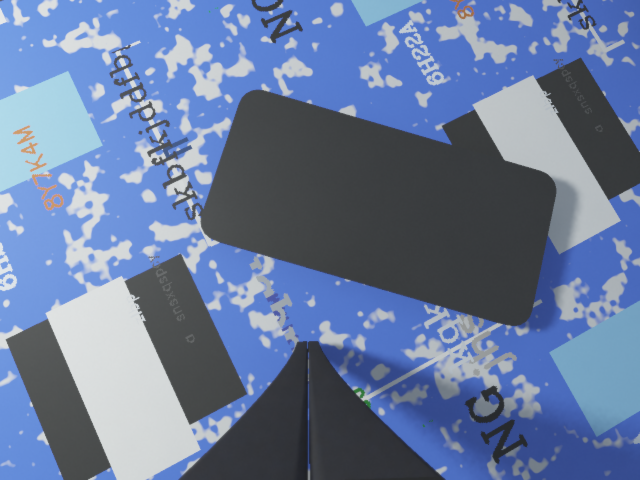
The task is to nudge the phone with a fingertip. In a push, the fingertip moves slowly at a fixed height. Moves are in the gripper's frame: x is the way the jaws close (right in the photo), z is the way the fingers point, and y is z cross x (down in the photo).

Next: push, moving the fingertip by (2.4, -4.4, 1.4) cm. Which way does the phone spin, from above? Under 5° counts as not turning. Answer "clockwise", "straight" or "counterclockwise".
straight

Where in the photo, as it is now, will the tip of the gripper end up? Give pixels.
(360, 237)
